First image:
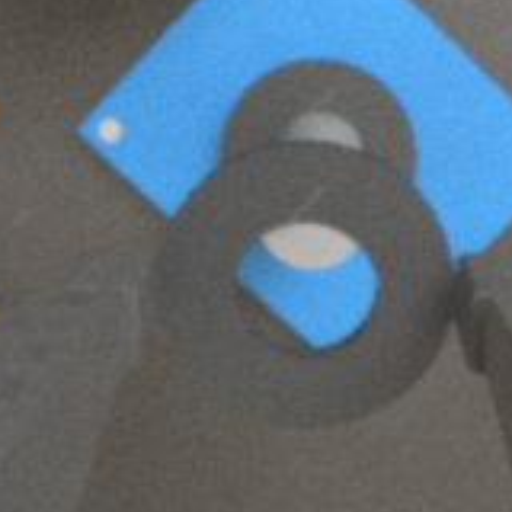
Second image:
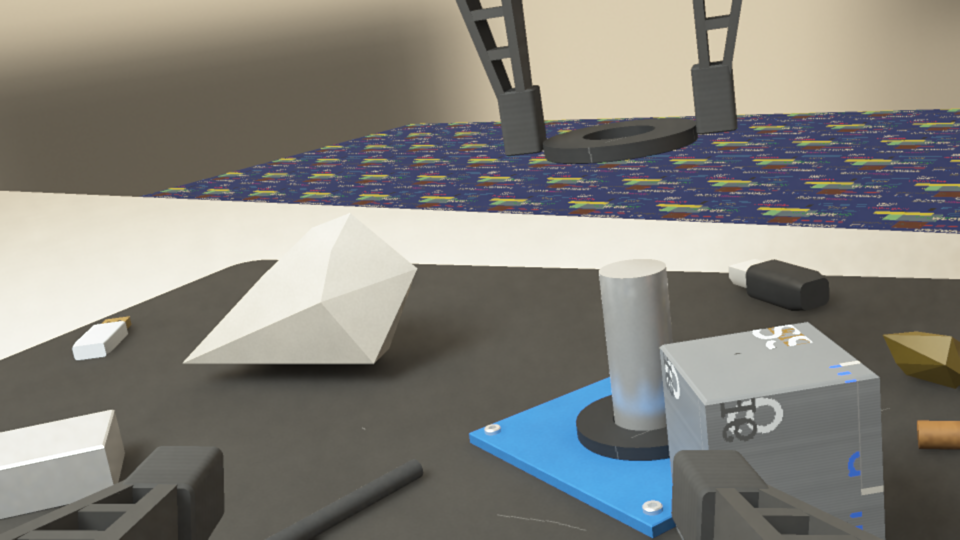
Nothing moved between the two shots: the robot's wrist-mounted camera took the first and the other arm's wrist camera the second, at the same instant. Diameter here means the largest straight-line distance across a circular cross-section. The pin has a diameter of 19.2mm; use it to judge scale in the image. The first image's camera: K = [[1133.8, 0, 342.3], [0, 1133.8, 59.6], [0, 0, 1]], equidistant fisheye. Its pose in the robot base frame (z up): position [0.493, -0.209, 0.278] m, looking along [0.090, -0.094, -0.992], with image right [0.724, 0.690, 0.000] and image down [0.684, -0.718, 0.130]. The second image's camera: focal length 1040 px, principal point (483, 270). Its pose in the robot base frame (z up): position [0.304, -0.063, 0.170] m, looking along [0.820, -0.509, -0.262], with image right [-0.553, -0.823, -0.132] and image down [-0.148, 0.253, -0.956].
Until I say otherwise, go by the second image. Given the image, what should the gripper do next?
It's lined up and straight, so guide it straight on.
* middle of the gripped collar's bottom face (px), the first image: (305, 283)
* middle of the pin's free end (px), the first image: (312, 216)
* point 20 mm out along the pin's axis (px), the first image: (308, 250)
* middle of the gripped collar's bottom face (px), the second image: (620, 147)
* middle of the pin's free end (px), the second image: (632, 268)
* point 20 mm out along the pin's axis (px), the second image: (625, 200)
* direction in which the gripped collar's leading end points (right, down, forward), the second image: [0.15, 0.96, 0.26]
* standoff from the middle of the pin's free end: 35.0 mm
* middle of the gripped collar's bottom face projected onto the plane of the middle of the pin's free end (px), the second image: (632, 267)
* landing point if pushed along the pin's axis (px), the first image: (311, 218)
